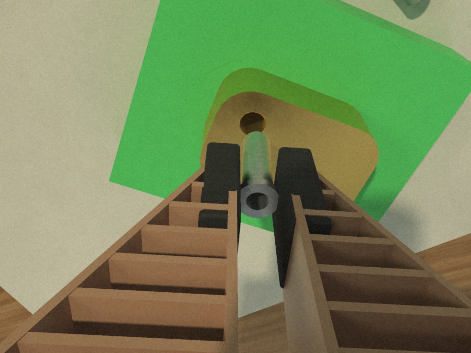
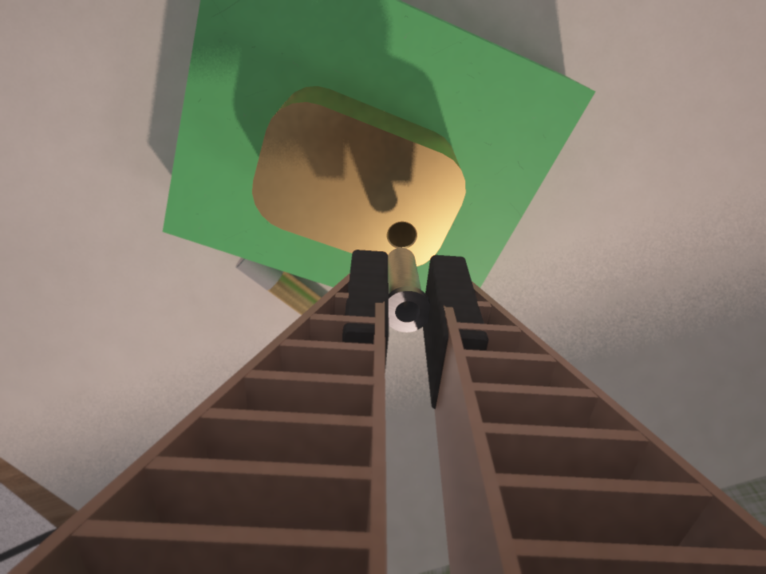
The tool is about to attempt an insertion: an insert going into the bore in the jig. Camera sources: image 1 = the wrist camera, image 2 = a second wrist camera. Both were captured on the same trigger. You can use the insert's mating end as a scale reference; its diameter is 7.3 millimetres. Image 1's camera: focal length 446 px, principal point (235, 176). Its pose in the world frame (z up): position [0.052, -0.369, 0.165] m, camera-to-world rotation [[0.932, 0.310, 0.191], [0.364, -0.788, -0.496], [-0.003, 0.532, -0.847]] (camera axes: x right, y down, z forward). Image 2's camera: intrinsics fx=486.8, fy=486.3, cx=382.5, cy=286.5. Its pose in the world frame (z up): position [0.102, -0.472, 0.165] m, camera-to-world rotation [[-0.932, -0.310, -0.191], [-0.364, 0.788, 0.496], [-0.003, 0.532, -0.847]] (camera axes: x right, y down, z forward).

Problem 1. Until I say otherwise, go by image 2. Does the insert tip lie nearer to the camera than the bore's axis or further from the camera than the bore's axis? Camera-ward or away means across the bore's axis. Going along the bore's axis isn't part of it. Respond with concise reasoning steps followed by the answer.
Image 2: tip at (400, 261), bore at (402, 235)
Image 1: tip at (256, 143), bore at (252, 124)
Let g be the gap along the axis, d the offset away from image 2's camera, and s the offset to the right in image 2
s ≈ -0.7 mm
In image 2 it looks 6.3 mm out along the axis: 0.44 g + 0.9 d + 0.01 s = 6.3
In image 1 it looks 5.0 mm out along the axis: 0.43 g - 0.9 d - 0.01 s = 5.0
Solving: g = 13.0 mm, d = 0.7 mm
Final answer: further

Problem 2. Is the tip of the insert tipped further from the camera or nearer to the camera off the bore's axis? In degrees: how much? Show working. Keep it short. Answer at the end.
Tip at (400, 261)
20 mm back along its center line: (406, 301)
If it were straight, that would be at (403, 306)
The difference has a component of 5.3 px nearer to the camera
At about 3.9 px/mm, that's 5.3 / 3.9 = 1.4 mm
Its back end leans asin(1.4 / 20) = 4° that way, so its tip points further from the camera
Final answer: 4° further

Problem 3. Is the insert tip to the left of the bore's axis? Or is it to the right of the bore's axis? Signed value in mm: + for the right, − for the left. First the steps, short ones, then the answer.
Tip at (400, 261), bore at (402, 235)
Gap along the axis ≈ 12.9 mm
Pushed straight in, it lands at (399, 237)
Its miss has a component of 2.7 px to the left
Scale that way ≈ 3.71 px/mm
Offset = 2.7 / 3.71 = 0.7 mm
Final answer: -0.7

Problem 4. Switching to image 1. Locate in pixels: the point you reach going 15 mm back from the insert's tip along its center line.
(257, 176)

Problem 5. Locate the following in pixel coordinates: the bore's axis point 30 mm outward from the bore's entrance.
(256, 179)

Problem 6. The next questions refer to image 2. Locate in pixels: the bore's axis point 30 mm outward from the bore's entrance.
(406, 296)

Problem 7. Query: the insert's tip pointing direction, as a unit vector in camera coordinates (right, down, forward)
[-0.02, -0.47, 0.88]

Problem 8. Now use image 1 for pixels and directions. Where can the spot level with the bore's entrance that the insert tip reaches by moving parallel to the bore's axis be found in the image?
(254, 122)

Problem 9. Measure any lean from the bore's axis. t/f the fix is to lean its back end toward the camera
true

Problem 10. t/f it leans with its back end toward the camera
false
